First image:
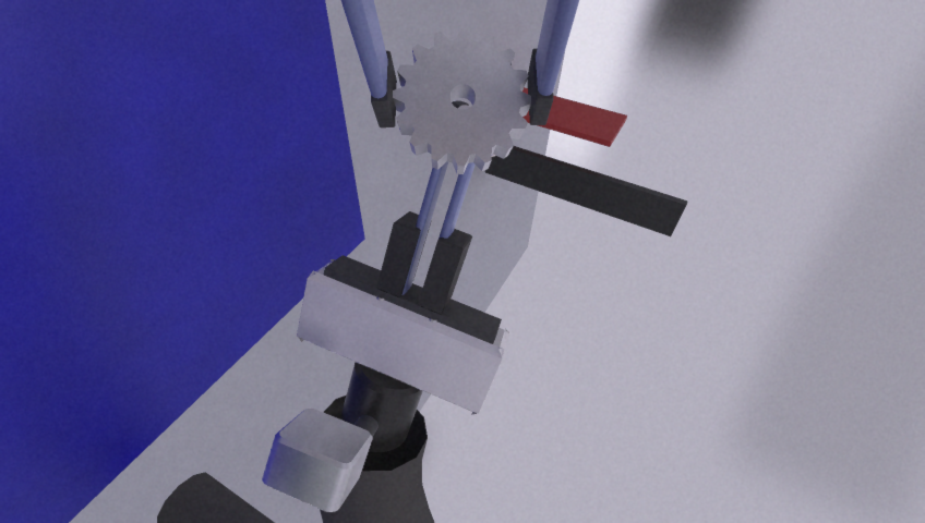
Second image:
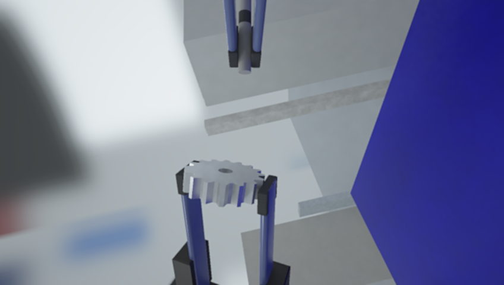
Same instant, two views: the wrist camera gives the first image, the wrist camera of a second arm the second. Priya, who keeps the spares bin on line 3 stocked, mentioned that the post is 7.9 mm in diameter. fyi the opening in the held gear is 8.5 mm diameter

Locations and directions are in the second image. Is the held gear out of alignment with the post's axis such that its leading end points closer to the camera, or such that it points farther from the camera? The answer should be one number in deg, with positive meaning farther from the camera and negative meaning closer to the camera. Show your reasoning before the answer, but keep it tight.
If it were straight, the held gear would be seen about 94° from end-on
It's seen about 108° from end-on
Its rear end leans 108 - 94 = 14° farther from the camera, so its leading end points closer to the camera
=> -14
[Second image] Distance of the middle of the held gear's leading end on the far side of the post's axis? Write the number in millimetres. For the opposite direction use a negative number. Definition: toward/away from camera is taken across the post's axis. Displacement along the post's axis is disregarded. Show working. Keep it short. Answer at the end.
The second image: leading end at (225, 170), post at (244, 72)
The first image: leading end at (461, 109), post at (464, 113)
Let g be the gap along the axis, d the offset away from the second image's camera, and s the offset to the right in the second image
s ≈ -11.0 mm
In the second image it looks 54.4 mm out along the axis: 0.95 g + 0.31 d + 0.01 s = 54.4
In the first image it looks 0.0 mm across the axis (right is positive): 0.88 d - 0.47 s = 0.0
Solving: g = 59.3 mm, d = -5.9 mm
=> -5.9
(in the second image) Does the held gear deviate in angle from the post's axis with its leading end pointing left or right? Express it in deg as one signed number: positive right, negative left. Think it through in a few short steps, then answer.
Leading end at (225, 170)
10 mm back along its center line: (223, 187)
If it were straight, that would be at (225, 188)
The difference has a component of 2.0 px left
At about 1.74 px/mm, that's 2.0 / 1.74 = 1.1 mm
Its rear end leans asin(1.1 / 10) = 6° that way, so its leading end points right
=> 6
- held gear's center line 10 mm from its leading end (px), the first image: (462, 98)
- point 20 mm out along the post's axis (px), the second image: (244, 105)
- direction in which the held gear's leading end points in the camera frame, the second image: [0.13, -0.97, -0.19]
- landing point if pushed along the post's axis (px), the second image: (226, 68)
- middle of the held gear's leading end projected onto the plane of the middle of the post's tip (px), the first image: (480, 133)
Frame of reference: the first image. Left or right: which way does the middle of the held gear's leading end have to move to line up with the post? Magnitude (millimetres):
7.9 mm left
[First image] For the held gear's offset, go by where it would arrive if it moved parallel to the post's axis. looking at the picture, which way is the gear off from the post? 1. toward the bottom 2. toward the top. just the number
1
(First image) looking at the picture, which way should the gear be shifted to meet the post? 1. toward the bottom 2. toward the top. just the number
2
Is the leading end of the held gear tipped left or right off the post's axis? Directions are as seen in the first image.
left
